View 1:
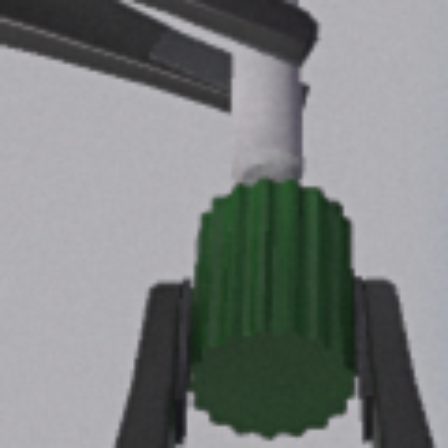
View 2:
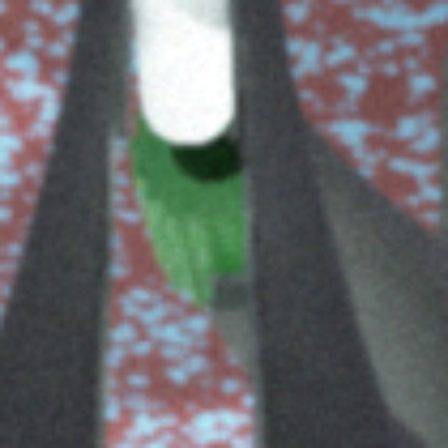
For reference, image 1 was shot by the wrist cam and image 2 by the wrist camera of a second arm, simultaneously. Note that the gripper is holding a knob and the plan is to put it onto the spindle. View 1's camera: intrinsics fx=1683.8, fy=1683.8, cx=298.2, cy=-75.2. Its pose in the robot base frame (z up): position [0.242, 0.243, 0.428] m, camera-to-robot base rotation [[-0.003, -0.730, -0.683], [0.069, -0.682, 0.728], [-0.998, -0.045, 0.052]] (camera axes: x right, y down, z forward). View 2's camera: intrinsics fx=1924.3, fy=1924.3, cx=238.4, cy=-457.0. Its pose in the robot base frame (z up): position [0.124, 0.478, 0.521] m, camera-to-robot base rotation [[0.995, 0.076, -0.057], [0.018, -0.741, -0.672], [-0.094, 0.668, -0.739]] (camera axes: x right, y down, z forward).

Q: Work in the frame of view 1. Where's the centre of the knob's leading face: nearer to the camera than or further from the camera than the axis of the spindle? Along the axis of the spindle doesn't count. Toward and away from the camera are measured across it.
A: Nearer
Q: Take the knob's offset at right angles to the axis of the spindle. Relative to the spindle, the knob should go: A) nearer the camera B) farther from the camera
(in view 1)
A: B
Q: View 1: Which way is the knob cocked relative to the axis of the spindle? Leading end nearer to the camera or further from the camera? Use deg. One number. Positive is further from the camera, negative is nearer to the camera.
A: 5
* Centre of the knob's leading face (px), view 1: (275, 233)
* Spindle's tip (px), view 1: (267, 180)
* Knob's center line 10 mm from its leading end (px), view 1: (273, 319)
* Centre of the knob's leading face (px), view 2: (213, 142)
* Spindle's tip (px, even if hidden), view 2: (189, 105)
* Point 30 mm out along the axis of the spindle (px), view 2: (201, 260)
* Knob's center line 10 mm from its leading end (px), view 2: (226, 198)
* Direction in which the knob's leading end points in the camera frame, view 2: [-0.11, -0.70, -0.70]
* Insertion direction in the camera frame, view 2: [-0.02, -0.68, -0.73]
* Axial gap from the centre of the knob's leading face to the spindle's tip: 7.6 mm
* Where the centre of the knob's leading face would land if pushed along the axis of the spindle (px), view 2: (210, 99)
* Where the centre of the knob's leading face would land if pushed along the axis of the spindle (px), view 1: (274, 168)
